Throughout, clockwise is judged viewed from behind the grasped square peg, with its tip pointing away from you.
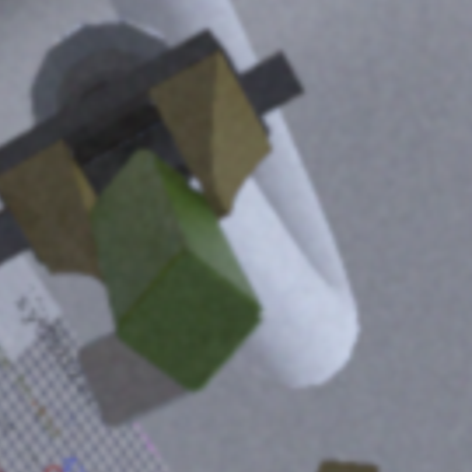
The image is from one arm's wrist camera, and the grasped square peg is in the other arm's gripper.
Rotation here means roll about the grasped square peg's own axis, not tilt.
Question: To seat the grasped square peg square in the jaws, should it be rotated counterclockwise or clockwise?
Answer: counterclockwise

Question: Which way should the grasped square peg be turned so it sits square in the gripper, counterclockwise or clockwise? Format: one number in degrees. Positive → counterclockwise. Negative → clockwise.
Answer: 21
